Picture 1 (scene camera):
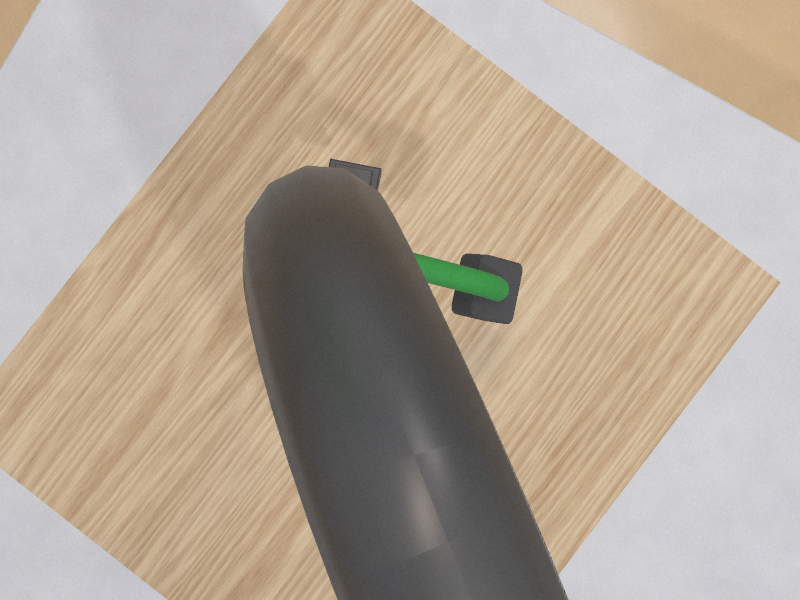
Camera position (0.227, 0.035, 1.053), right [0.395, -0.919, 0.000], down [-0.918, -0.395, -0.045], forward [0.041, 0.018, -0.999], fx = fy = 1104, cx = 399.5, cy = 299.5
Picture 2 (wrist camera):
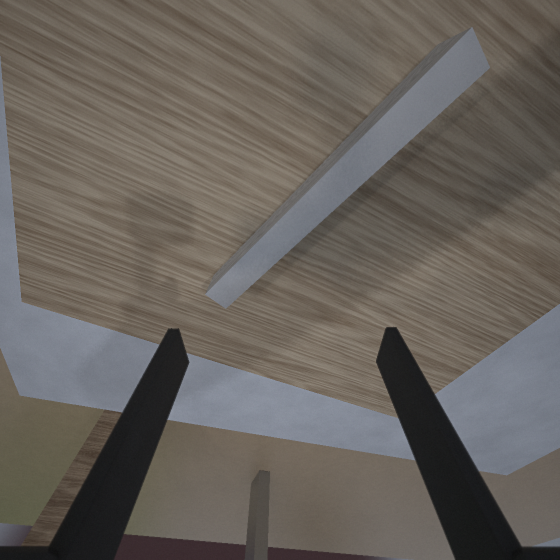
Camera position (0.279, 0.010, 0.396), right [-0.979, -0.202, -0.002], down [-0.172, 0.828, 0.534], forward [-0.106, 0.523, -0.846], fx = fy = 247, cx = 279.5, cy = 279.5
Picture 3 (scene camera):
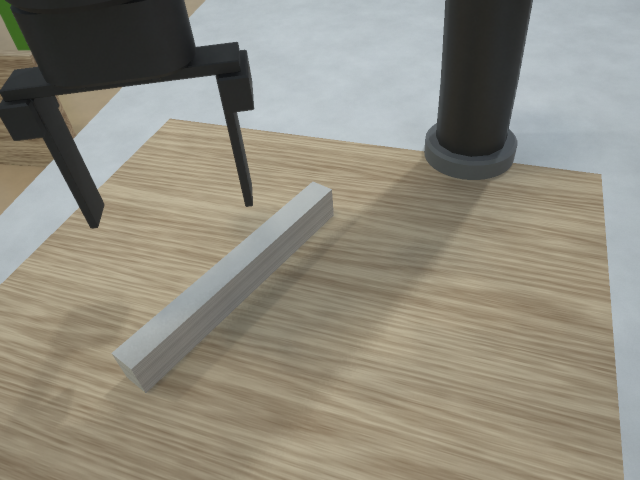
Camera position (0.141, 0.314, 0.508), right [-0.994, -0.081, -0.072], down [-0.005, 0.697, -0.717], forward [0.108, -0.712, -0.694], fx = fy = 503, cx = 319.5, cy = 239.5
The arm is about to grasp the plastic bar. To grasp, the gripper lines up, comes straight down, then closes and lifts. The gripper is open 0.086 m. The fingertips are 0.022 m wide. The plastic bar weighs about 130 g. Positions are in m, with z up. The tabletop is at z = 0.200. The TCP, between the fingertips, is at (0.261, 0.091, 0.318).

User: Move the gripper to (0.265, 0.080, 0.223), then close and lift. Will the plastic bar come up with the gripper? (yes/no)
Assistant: yes
